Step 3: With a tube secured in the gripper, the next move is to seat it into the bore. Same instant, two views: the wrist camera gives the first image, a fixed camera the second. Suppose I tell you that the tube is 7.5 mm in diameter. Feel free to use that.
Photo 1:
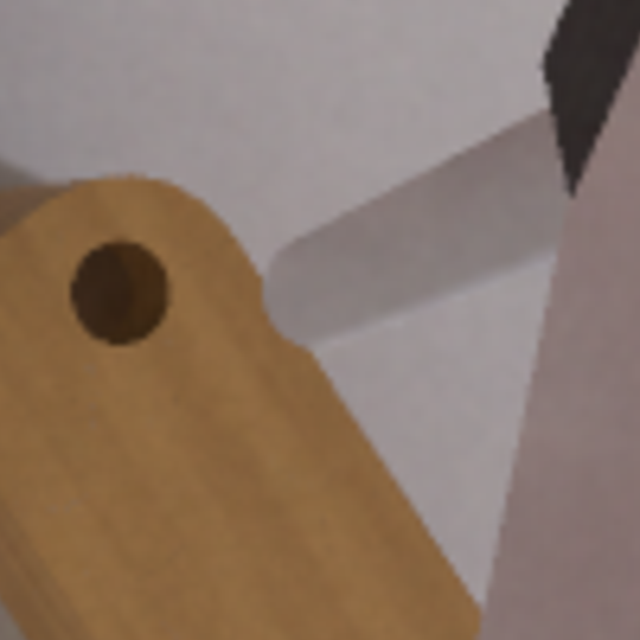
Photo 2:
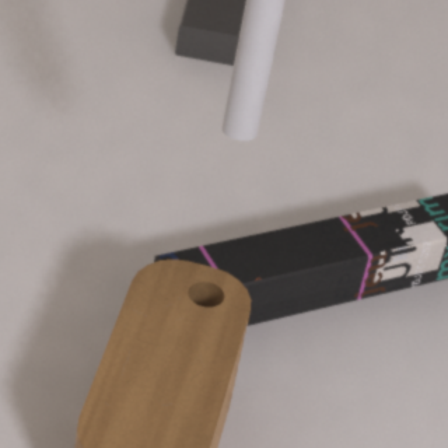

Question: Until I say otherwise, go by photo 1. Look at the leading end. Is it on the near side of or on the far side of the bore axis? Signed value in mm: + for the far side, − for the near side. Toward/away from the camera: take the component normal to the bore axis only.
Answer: 0.6
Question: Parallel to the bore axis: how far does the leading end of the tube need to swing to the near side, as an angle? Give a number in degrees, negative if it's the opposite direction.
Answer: 4.9
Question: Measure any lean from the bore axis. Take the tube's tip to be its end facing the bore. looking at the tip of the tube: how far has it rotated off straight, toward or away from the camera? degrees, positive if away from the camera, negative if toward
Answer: +4.9°
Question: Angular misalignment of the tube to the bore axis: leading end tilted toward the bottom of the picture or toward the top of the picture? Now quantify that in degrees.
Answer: Down, 6.4 deg
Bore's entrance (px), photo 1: [120, 292]
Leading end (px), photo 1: [315, 292]
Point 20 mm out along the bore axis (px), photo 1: [191, 294]
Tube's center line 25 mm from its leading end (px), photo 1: [417, 246]
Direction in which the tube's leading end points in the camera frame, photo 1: [-0.21, 0.31, 0.93]
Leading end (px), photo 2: [239, 131]
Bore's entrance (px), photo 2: [206, 294]
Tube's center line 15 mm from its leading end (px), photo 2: [252, 67]
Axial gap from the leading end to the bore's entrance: 47.1 mm
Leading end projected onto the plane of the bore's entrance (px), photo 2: [208, 295]
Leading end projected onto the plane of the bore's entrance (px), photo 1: [127, 289]
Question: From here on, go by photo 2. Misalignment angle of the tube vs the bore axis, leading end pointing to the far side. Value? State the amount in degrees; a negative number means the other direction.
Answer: -8.0
